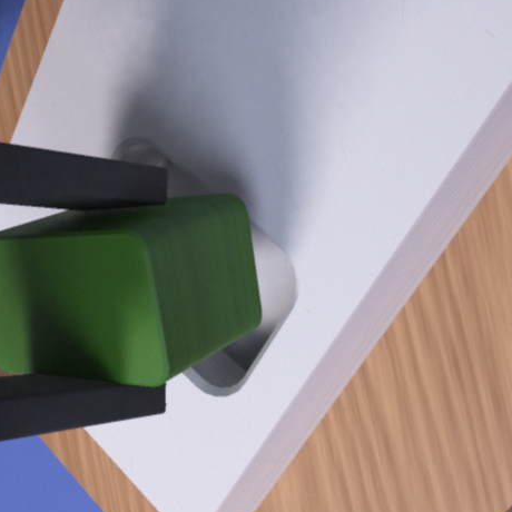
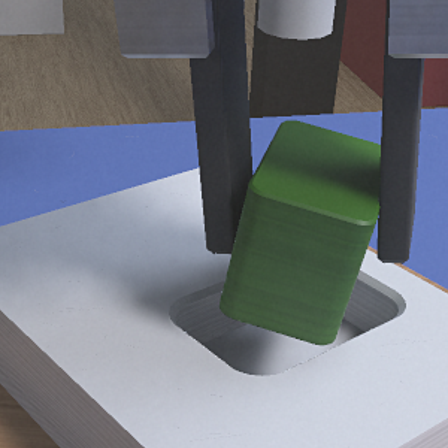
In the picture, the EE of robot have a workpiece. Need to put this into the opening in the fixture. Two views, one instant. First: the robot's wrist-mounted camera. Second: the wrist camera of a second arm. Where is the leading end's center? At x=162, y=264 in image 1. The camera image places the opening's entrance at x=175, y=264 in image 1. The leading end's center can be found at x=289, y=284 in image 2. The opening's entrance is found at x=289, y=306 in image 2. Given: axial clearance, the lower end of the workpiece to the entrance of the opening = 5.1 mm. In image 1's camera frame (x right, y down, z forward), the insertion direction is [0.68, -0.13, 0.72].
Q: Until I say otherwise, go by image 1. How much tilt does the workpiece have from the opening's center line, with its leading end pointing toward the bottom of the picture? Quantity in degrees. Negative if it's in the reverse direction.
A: -9
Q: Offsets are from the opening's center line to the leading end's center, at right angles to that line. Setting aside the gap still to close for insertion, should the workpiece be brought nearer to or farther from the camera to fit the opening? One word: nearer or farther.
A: farther
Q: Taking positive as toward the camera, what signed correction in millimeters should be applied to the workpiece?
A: -1.1 mm
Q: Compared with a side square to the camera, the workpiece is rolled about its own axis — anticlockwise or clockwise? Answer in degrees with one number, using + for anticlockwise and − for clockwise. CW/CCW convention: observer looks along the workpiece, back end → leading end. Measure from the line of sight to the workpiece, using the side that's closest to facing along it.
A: -17
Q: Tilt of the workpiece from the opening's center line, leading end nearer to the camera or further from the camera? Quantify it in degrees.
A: 0°
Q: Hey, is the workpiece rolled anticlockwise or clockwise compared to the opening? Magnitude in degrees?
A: anticlockwise, 37°
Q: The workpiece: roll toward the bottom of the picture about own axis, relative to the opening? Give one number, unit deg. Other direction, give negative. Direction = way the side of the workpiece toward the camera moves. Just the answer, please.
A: -37
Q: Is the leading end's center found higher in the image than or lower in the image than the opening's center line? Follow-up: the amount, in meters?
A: higher, 0.0004 m
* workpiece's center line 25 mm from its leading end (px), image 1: x=72, y=302
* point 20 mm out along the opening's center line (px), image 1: x=103, y=275
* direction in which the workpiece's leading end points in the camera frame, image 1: [0.64, -0.29, 0.71]
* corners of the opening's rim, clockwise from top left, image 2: x=162, y=309, x=316, y=248, x=412, y=304, x=255, y=379
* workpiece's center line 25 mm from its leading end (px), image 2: x=320, y=181
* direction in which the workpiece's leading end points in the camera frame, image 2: [-0.19, 0.79, 0.58]
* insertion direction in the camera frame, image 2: [-0.04, 0.81, 0.58]
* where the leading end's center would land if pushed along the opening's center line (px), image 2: x=287, y=303
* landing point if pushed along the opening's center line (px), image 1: x=179, y=261
